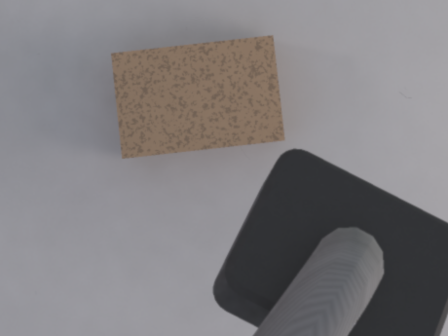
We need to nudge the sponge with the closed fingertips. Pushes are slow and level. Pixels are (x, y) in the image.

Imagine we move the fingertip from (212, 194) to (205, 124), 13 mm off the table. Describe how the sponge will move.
It slides along with almost no turn.
